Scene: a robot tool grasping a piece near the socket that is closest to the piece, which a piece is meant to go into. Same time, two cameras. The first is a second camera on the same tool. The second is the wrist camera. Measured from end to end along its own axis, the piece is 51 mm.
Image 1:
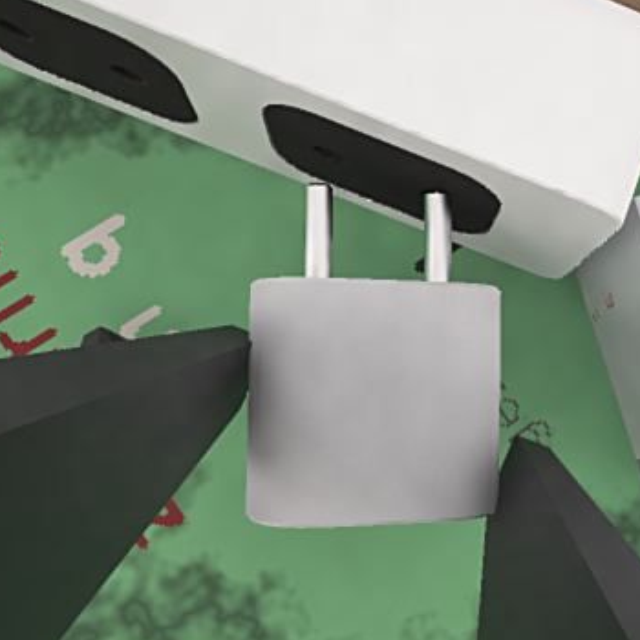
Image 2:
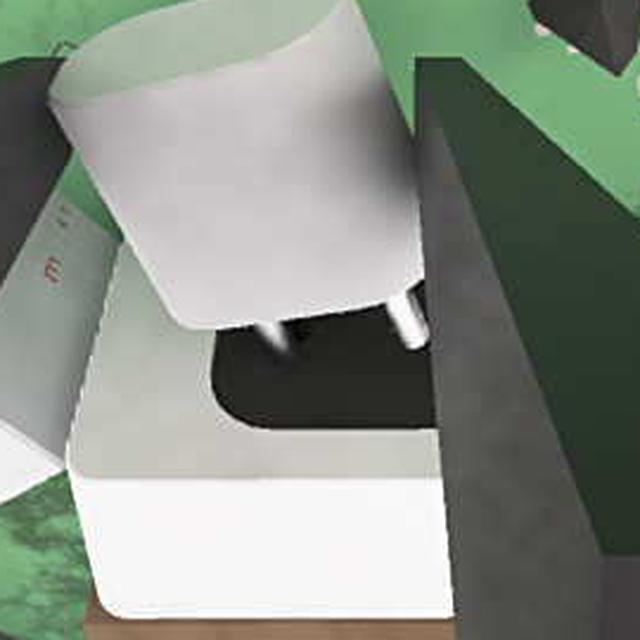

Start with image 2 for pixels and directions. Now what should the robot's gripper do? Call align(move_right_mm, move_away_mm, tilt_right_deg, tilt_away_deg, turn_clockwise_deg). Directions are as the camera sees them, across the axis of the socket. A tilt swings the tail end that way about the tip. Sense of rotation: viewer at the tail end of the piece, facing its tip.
align(1.3, 6.6, 20, -7, -10)
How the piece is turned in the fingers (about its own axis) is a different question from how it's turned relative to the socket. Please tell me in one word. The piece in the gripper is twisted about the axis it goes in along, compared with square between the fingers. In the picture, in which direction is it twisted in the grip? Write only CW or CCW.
CW
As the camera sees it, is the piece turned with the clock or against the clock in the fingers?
with
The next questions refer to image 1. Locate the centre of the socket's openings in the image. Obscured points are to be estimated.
x=381, y=176
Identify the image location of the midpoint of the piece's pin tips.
x=379, y=188
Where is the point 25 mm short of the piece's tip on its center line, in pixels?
x=377, y=347
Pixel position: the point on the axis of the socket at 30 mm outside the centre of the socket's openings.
x=313, y=343
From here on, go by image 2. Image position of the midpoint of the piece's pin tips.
x=349, y=347
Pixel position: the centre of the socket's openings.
x=358, y=329
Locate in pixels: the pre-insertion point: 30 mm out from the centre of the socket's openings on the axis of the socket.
x=356, y=168
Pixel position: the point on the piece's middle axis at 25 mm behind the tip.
x=277, y=204
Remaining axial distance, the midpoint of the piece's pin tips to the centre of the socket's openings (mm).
4 mm
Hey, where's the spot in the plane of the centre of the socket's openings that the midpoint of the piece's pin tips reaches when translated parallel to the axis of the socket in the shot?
x=350, y=368
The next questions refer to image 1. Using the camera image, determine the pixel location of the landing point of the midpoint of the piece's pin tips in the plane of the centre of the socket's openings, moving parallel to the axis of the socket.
x=389, y=165
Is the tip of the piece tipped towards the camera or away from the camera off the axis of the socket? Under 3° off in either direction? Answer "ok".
towards
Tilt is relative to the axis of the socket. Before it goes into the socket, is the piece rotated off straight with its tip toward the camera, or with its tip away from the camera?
It's rotated with its tip toward the camera.
